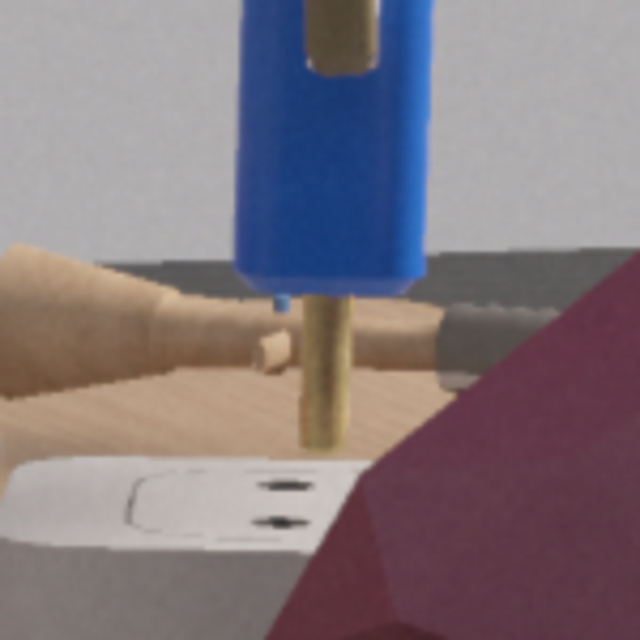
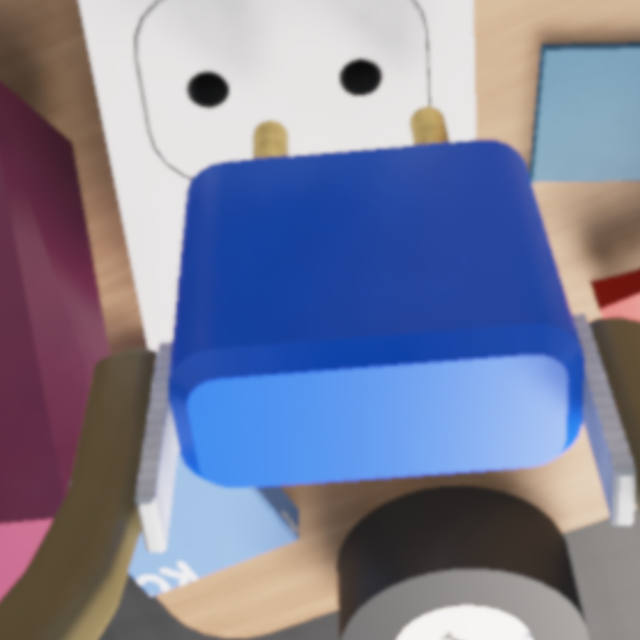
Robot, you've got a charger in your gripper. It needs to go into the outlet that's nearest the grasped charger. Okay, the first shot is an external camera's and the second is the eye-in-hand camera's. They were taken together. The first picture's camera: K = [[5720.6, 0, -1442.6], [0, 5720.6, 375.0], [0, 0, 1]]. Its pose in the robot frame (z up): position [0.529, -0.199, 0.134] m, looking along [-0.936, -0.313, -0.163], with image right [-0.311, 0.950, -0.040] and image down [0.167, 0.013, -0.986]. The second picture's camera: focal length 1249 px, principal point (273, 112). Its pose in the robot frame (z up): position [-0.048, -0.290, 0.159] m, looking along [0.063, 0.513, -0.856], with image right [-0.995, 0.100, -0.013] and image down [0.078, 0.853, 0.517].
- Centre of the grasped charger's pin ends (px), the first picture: (323, 435)
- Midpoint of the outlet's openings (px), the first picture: (283, 503)
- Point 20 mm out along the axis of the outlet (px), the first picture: (285, 299)
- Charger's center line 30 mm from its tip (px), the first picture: (334, 130)
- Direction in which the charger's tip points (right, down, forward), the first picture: [0.01, 0.99, 0.15]
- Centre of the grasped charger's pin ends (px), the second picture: (348, 126)
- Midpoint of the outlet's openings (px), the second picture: (284, 83)
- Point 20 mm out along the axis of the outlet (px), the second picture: (282, 173)
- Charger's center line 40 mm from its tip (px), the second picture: (371, 356)
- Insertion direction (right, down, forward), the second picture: [0.01, -0.52, 0.86]
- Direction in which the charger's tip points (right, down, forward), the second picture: [0.00, -0.53, 0.84]
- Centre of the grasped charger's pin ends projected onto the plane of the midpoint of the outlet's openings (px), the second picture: (346, 103)
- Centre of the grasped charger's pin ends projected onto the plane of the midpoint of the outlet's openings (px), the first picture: (323, 490)

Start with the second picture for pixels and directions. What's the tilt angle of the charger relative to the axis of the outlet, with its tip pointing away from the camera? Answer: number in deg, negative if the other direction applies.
-1

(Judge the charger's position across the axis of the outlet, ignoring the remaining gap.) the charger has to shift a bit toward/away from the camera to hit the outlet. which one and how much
toward, 3 mm

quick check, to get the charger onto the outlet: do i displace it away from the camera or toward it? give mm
toward the camera, 3 mm

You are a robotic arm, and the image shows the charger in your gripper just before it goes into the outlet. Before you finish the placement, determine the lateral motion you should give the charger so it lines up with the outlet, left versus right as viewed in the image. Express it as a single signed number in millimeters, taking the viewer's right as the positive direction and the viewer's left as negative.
-8 mm

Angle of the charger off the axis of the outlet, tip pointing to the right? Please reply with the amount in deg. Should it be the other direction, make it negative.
-1

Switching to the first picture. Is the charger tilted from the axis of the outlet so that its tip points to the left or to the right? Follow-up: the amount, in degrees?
Left, 1°

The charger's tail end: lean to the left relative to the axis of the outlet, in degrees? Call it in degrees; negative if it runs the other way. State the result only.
-1

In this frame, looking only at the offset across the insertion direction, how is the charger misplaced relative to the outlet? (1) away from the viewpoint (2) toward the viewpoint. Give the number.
1

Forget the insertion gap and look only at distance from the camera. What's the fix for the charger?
Move it toward the camera.
